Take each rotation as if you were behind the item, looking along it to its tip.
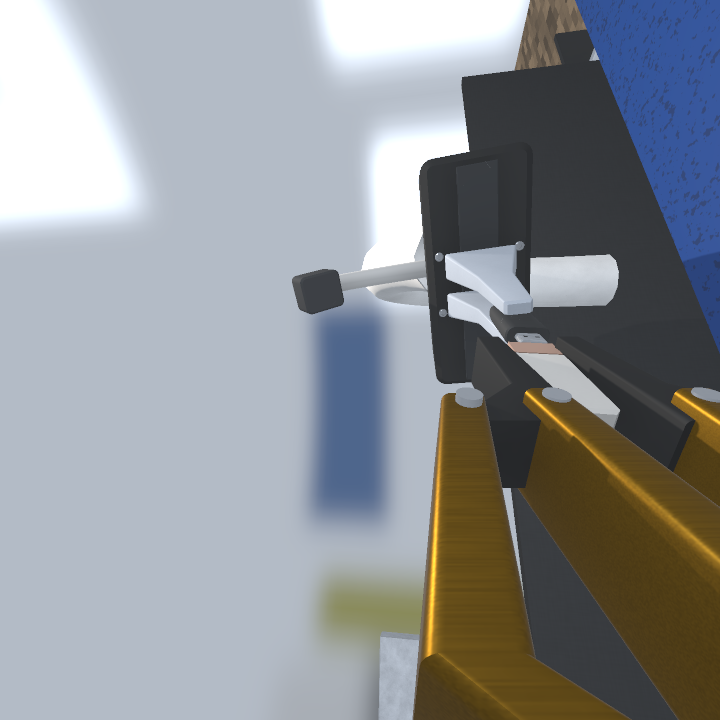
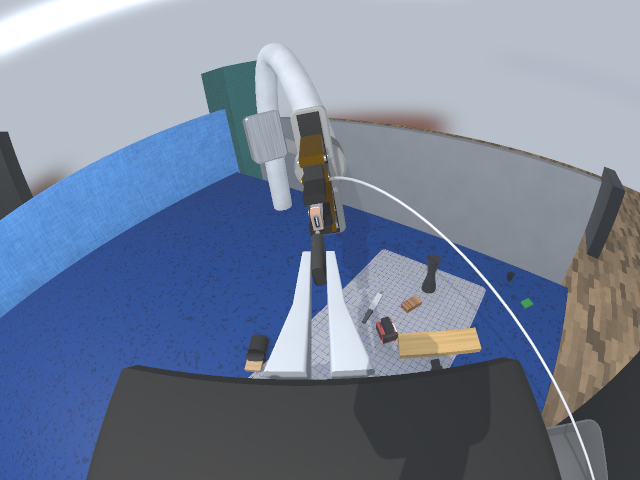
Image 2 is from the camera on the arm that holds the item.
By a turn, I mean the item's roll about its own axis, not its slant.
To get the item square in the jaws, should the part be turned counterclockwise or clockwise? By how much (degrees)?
9° clockwise
